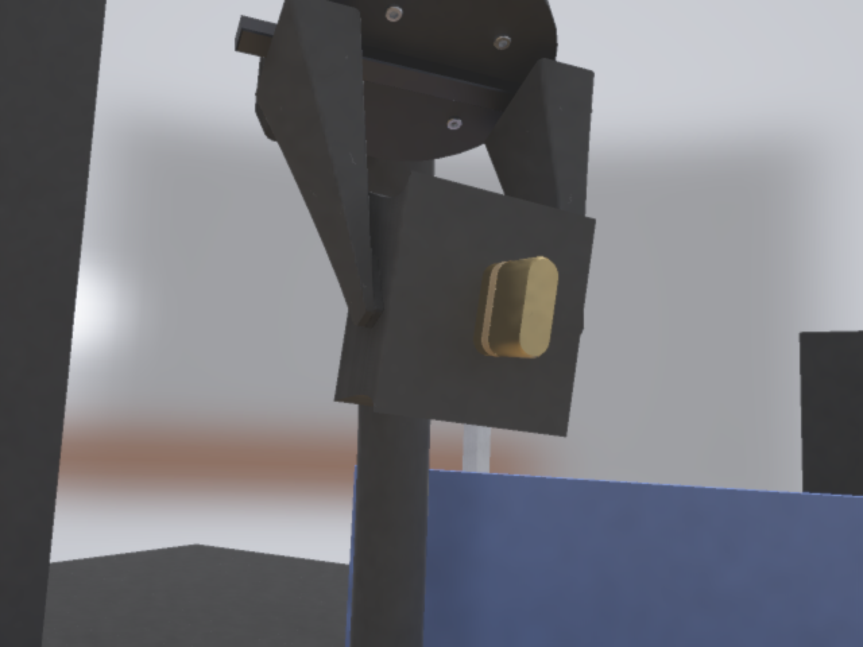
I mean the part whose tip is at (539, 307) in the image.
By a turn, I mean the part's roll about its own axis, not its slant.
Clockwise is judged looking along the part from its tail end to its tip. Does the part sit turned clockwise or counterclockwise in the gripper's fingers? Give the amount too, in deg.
counterclockwise, 4.2°
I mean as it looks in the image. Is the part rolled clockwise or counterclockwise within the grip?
clockwise
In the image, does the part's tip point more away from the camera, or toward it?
toward
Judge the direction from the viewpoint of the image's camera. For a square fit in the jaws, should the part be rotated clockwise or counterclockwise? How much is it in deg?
counterclockwise, 4.2°
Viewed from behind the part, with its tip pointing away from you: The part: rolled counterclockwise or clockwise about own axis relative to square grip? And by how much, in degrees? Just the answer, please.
counterclockwise, 4.2°
